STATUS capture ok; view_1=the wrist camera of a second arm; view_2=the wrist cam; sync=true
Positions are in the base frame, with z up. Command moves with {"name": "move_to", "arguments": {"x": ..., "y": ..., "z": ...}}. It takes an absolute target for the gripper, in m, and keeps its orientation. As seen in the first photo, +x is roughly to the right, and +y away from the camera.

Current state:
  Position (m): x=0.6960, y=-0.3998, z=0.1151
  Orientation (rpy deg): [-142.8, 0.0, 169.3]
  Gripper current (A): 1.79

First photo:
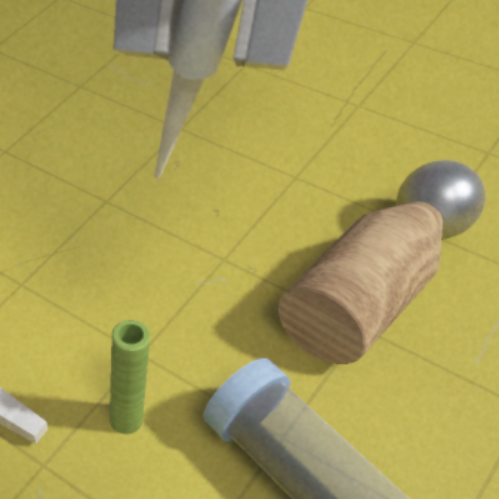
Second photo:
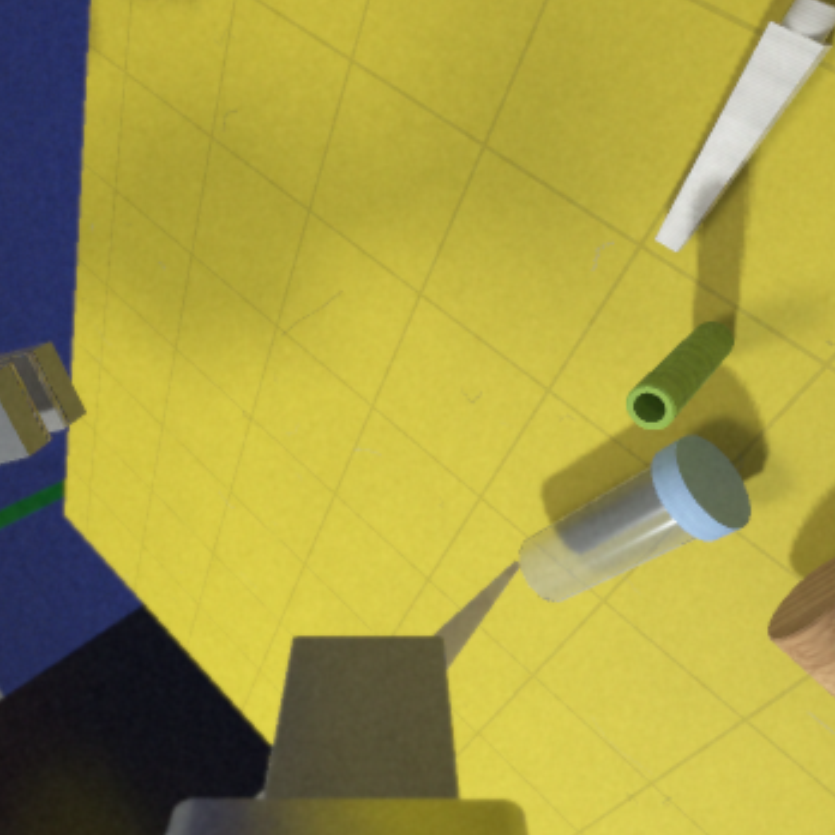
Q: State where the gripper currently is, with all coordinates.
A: x=0.6960, y=-0.3998, z=0.1151

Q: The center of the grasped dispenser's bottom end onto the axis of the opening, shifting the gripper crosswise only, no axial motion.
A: {"name": "move_to", "arguments": {"x": 0.6931, "y": -0.3992, "z": 0.1151}}
